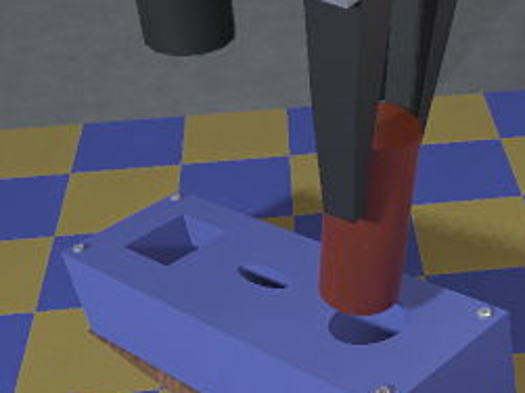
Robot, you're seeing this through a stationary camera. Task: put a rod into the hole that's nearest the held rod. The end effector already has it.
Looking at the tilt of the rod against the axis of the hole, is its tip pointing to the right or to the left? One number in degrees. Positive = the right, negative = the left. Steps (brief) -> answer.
Tip at (359, 288)
50 mm back along its center line: (372, 154)
If it were straight, that would be at (330, 145)
The difference has a component of 39.0 px to the right
At about 3.47 px/mm, that's 39.0 / 3.47 = 11.2 mm
Its back end leans asin(11.2 / 50) = 13° that way, so its tip points to the left
=> -13
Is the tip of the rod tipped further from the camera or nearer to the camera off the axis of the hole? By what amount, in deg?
9 degrees further
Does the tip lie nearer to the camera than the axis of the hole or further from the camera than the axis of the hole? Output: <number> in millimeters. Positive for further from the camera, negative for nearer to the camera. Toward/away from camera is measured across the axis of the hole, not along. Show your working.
Tip at (359, 288), hole at (369, 320)
Gap along the axis ≈ 12.2 mm
Pushed straight in, it lands at (365, 319)
Its miss has a component of 1.2 px further from the camera
Scale that way ≈ 1.69 px/mm
Offset = 1.2 / 1.69 = 0.7 mm
=> +0.7
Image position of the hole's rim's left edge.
(328, 328)
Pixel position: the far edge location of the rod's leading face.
(355, 263)
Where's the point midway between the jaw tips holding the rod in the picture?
(372, 189)
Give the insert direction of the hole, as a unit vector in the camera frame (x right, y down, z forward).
[0.13, 0.81, 0.57]
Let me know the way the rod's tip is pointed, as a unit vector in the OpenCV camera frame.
[-0.12, 0.74, 0.67]
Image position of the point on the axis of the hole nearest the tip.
(362, 289)
